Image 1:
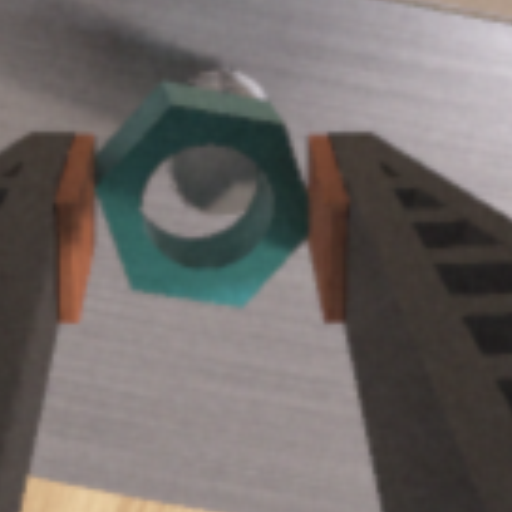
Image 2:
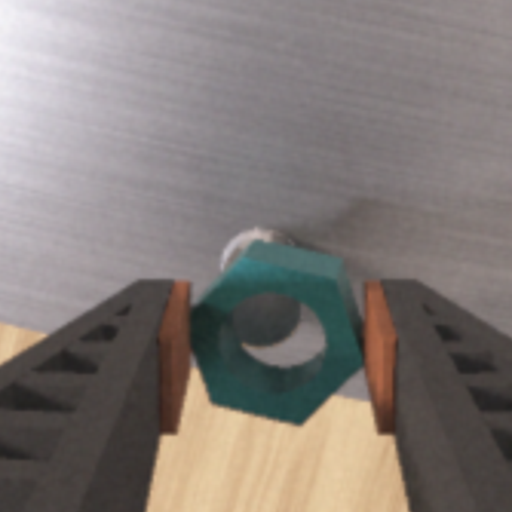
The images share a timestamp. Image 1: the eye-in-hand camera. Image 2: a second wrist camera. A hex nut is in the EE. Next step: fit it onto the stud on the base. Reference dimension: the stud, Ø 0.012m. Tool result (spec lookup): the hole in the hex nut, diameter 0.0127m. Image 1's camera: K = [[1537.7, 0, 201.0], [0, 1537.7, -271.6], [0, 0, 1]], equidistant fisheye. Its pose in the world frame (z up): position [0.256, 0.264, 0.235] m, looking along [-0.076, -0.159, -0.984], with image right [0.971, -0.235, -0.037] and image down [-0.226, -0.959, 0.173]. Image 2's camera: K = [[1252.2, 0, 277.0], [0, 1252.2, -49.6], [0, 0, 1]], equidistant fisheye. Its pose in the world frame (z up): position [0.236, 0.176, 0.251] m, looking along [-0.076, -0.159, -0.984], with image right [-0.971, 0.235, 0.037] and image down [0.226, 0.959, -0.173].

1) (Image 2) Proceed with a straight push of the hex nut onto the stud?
Not yet. Swing the hex nut's tail end 7° right, pivoting on its leading end. Move the hex nut 2.9 mm left. Then guide it straight on.
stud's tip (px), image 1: (223, 167)
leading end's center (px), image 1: (195, 179)
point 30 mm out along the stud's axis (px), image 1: (227, 263)
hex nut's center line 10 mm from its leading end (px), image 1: (207, 207)
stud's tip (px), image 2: (259, 308)
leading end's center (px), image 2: (282, 319)
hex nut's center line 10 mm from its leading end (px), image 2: (272, 343)
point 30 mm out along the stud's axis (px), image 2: (255, 386)
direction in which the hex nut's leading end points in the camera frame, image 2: [0.12, -0.01, 0.99]
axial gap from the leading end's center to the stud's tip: 4.6 mm
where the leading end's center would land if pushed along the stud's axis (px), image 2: (282, 308)
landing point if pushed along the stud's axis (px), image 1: (195, 166)
